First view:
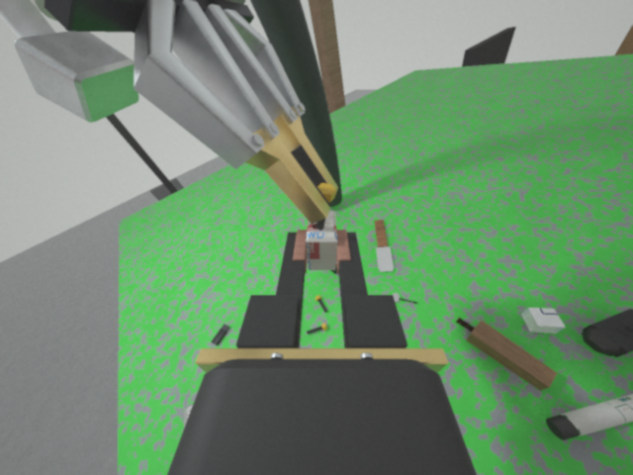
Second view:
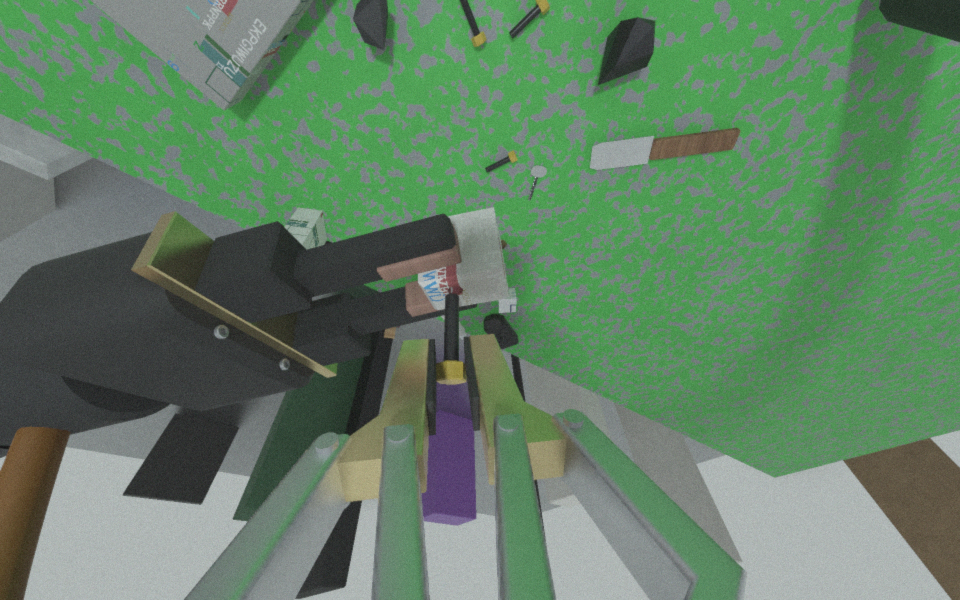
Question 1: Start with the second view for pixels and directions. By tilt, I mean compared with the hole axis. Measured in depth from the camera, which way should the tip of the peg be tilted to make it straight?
Away from the camera
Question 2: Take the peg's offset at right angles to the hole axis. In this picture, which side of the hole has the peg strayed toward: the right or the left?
It has strayed toward the left.
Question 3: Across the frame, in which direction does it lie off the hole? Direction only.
left
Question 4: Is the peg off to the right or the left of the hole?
It's off to the left.
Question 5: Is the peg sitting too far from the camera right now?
Yes
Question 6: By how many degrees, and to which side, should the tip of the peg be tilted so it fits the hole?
2.5° to the left
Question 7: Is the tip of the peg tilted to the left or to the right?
The tip is tilted to the right.
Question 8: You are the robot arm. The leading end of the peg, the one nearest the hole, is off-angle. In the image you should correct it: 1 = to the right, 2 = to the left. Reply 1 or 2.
2
